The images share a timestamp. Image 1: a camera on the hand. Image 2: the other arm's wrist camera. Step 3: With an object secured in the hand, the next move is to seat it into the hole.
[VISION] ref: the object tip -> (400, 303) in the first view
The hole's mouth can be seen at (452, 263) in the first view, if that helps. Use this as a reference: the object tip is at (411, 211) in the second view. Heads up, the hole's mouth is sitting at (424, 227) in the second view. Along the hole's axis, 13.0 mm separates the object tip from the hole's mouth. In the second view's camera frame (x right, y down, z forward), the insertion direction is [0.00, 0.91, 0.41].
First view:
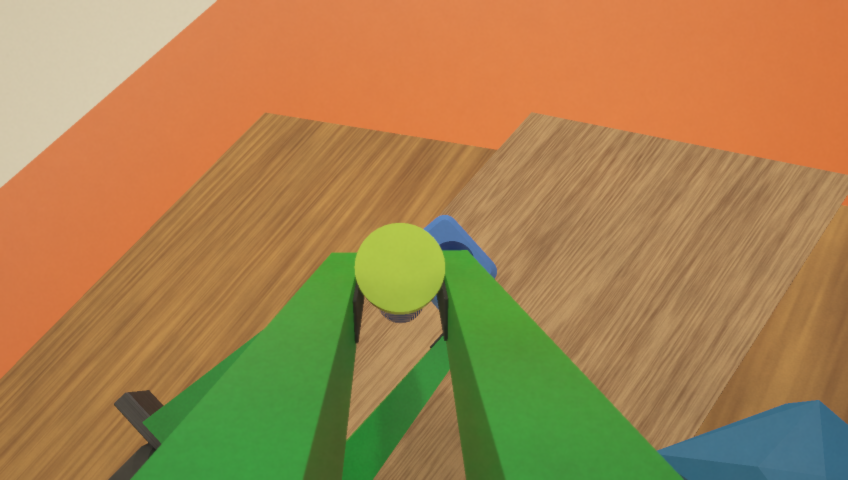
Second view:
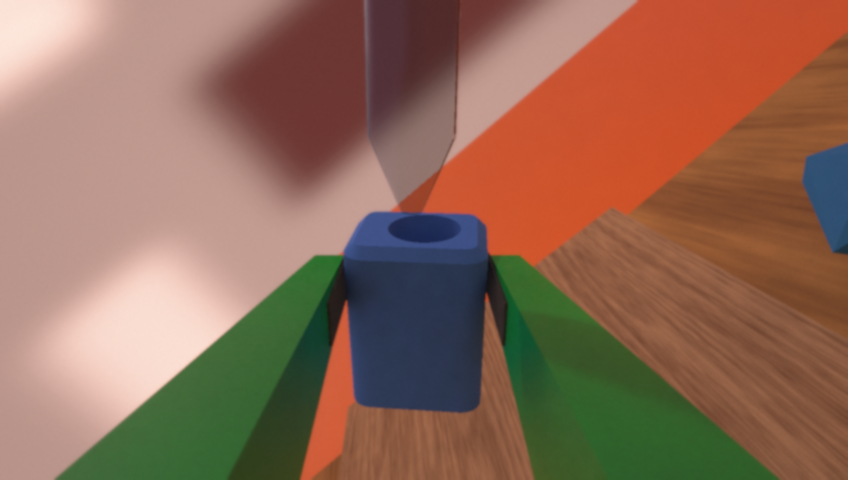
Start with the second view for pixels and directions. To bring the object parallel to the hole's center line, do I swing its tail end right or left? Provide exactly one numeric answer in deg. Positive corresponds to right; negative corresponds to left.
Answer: -1.0
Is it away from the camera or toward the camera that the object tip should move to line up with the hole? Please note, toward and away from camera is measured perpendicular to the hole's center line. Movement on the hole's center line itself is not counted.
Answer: Away
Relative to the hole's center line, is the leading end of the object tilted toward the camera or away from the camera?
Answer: Toward
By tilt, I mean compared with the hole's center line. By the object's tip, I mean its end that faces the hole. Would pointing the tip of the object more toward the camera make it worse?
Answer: Yes
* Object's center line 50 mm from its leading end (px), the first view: (400, 282)
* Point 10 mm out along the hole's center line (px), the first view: (453, 259)
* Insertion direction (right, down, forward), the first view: [0.02, 0.18, 0.98]
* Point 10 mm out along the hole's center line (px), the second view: (424, 187)
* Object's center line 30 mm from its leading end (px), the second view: (412, 34)
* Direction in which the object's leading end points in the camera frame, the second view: [-0.01, 0.94, 0.34]
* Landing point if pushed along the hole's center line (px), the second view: (412, 275)
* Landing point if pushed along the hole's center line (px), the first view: (403, 305)
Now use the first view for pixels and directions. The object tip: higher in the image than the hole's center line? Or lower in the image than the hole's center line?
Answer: Lower
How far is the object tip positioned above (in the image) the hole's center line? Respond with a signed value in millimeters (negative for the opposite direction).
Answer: -15.4
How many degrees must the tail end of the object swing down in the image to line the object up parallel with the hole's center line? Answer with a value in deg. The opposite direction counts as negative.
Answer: 2.3
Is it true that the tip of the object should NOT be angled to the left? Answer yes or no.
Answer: yes
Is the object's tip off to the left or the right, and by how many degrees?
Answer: The left, 3.6°
